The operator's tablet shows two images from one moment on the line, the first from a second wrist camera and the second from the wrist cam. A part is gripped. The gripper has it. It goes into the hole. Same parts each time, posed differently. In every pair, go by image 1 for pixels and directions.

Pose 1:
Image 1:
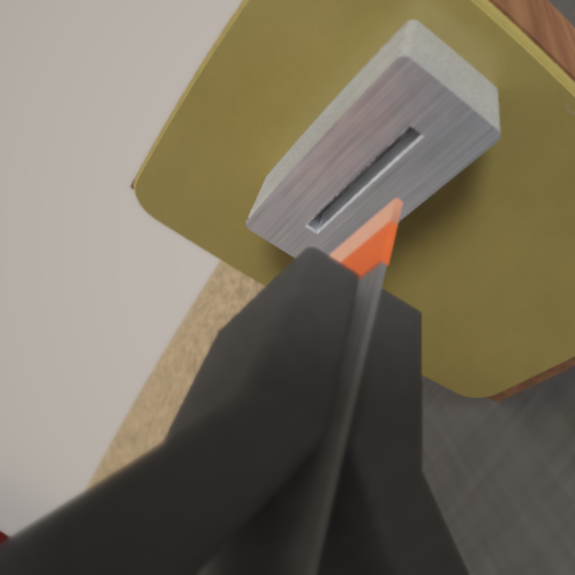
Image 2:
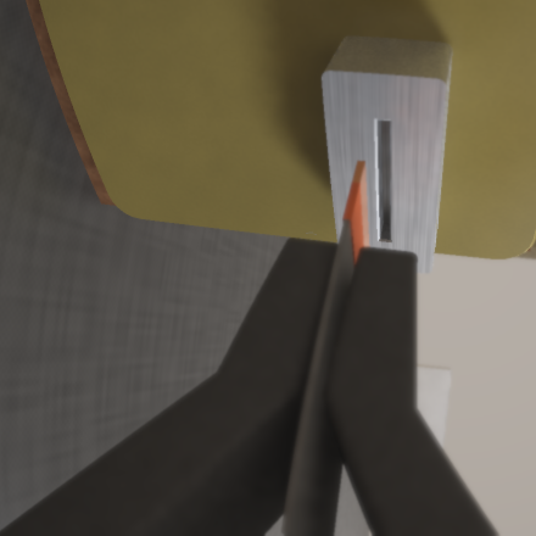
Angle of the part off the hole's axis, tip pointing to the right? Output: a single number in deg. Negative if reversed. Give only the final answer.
2.6
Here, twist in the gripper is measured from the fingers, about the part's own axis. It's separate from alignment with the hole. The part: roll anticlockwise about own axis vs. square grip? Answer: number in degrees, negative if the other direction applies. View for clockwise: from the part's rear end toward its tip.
0.0
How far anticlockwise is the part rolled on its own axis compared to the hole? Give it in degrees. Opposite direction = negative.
0.0
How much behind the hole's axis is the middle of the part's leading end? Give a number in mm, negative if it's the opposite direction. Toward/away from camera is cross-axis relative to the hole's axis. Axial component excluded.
1.9
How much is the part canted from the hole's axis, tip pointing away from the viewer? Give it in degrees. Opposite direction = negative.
1.0
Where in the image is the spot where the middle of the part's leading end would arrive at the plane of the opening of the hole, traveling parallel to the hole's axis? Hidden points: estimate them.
(355, 194)
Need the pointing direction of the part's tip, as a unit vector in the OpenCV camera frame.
[0.14, -0.67, 0.73]

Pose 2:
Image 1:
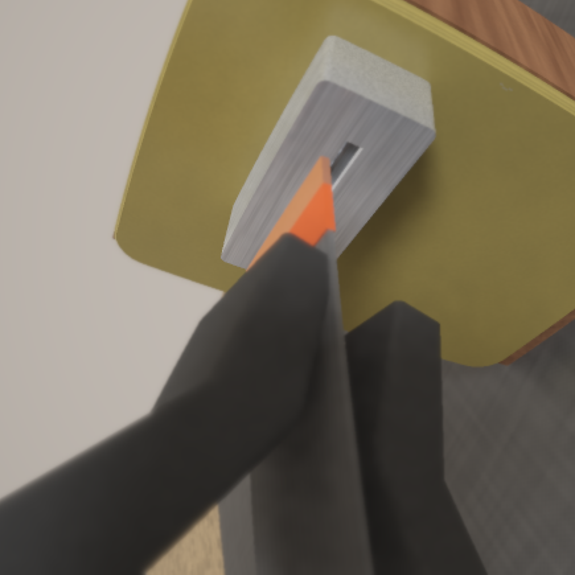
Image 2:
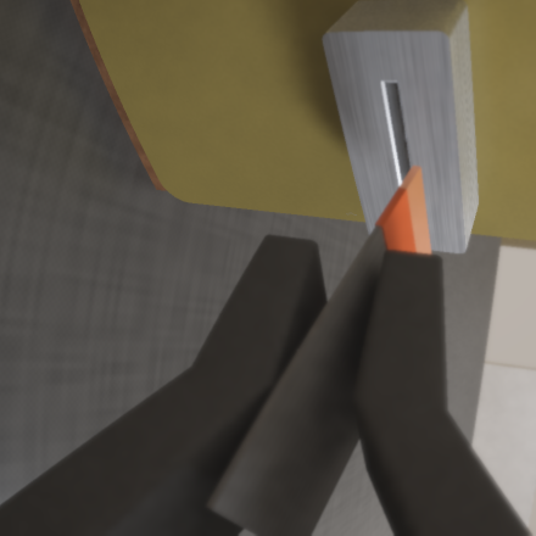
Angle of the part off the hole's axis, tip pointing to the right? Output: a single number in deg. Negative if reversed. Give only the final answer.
-7.7
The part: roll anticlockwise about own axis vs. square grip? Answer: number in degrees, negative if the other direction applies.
7.6
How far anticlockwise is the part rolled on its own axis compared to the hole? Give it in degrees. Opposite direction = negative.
-1.2
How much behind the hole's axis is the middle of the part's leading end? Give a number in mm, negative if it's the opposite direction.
-6.2
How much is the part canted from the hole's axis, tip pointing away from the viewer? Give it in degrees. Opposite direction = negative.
-2.0
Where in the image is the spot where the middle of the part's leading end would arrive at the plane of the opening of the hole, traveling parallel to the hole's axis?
(291, 166)
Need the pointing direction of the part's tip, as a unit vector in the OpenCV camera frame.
[-0.15, -0.78, 0.60]

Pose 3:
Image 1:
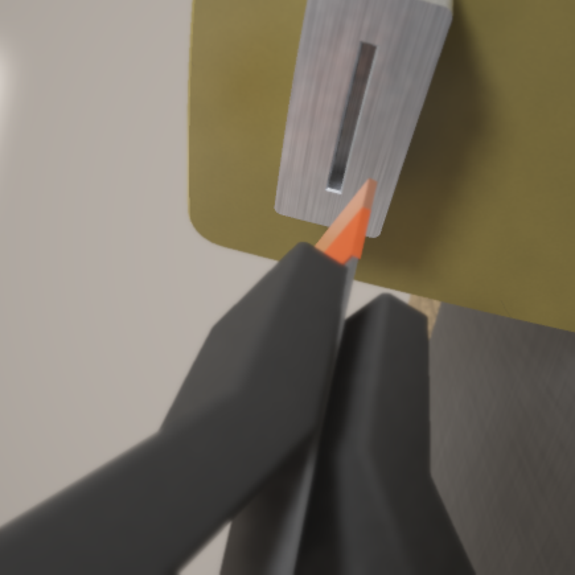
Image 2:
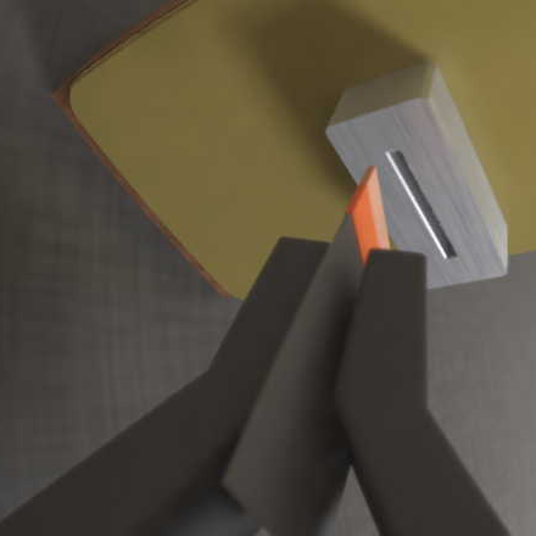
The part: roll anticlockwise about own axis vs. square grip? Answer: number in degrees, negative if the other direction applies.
9.2
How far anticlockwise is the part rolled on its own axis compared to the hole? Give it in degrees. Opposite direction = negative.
-16.0
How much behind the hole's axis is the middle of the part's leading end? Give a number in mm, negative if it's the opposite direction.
6.8
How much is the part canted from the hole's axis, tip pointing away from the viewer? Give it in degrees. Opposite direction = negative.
-8.2
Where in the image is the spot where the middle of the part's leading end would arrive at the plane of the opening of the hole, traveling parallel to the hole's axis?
(348, 166)
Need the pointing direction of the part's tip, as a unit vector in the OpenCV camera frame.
[0.13, -0.79, 0.60]

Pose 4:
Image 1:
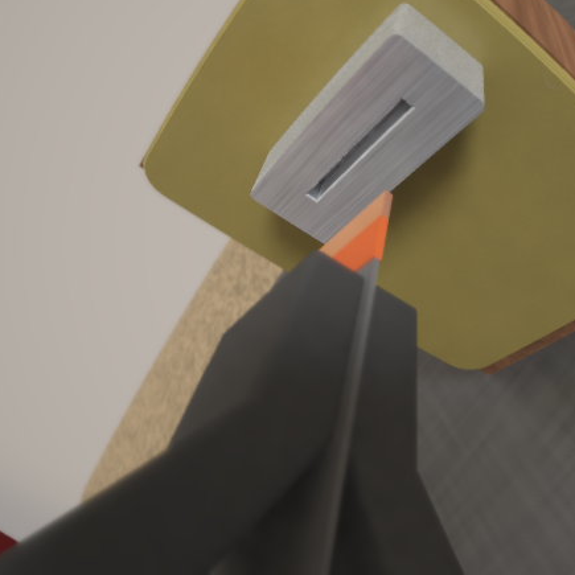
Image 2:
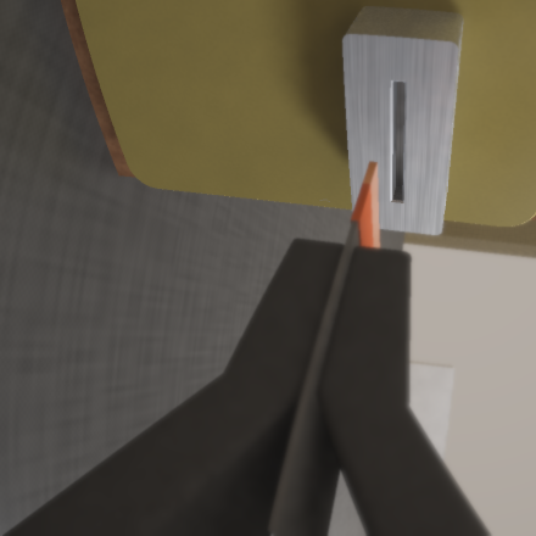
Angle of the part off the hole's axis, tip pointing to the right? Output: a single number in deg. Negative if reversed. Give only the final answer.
0.0
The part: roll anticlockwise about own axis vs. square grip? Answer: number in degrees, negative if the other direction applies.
0.0
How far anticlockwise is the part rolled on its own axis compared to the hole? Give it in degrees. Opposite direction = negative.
0.0
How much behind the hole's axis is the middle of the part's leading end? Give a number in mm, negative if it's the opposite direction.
0.0
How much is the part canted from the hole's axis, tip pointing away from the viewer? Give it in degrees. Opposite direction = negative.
0.0
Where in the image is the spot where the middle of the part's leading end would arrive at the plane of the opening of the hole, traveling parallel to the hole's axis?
(355, 154)
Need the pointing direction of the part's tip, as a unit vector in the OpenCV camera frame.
[0.09, -0.70, 0.71]
